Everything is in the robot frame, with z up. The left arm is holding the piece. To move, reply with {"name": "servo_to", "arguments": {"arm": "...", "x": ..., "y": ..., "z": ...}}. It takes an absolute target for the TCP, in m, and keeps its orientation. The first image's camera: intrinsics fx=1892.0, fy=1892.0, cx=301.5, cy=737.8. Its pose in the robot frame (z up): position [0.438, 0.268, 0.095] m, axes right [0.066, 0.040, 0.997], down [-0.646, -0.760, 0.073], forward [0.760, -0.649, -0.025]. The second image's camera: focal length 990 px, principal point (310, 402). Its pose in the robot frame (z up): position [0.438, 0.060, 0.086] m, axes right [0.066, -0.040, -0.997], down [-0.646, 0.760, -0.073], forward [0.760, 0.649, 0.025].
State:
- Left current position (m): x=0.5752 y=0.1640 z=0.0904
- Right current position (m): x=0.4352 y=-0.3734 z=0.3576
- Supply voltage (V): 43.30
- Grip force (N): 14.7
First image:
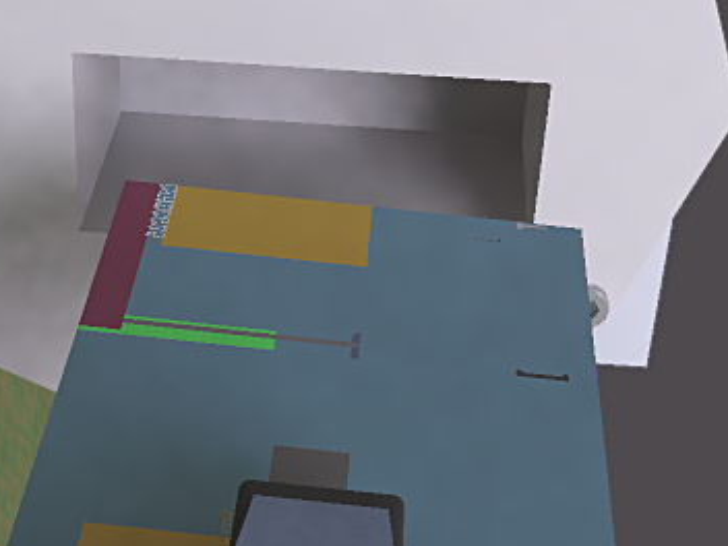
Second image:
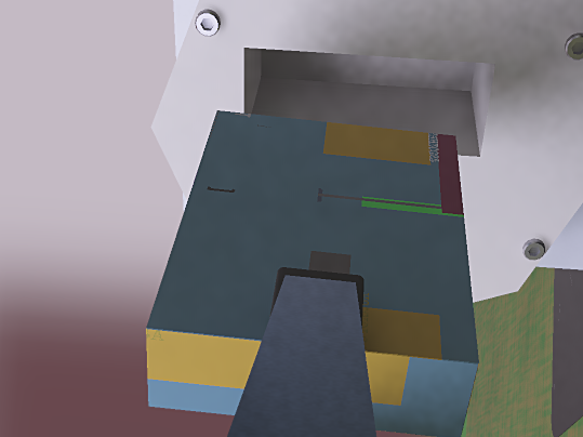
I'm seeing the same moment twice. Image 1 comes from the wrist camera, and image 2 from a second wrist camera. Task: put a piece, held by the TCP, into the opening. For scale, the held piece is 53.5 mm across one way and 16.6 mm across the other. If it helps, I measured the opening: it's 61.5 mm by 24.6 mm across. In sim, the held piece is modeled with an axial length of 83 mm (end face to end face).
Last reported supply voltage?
43.30 V
